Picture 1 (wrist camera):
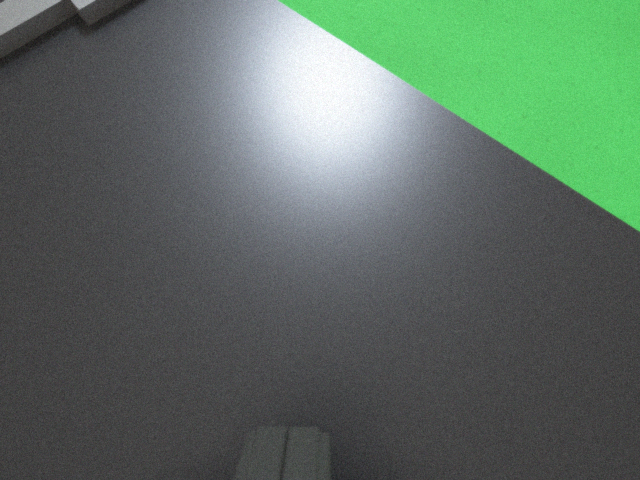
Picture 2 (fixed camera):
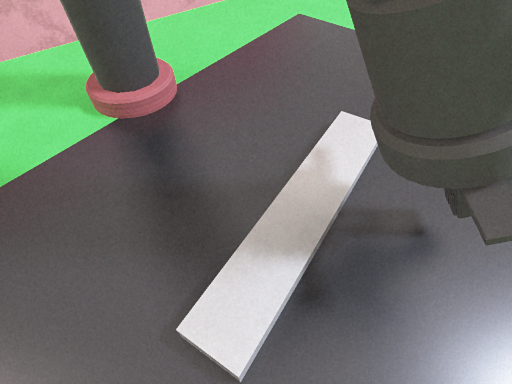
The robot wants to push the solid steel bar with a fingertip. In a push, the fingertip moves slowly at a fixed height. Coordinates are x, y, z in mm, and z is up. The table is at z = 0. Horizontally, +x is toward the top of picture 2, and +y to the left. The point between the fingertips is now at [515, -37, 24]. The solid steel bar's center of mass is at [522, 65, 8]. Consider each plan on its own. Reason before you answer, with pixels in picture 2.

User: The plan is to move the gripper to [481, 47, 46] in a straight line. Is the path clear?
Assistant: Path of the gripper's tip: [462, 202] to [352, 230]
Height above the table: 24 mm to 46 mm
Nothing is in the way.
Answer: Yes.

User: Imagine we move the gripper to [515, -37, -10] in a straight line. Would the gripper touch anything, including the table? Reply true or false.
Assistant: Path of the gripper's tip: [462, 202] to [440, 230]
Height above the table: 24 mm to -10 mm
After 22 mm, a finger hits the table at [433, 214].
Answer: true

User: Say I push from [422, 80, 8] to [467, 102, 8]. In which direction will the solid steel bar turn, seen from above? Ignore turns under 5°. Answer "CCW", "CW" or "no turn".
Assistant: Center of mass: [304, 210]
Path: [293, 368] to [252, 284]
Looking along the push, its line passes 58 mm left of the center of mass.
Pushing on the left turns it clockwise.
Answer: CW

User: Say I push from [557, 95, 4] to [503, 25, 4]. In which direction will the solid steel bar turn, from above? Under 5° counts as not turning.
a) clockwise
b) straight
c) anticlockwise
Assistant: Center of mass: [304, 210]
Path: [262, 178] to [365, 235]
Looking along the push, its line passes 9 mm left of the center of mass.
Pushing on the left turns it clockwise.
Answer: a
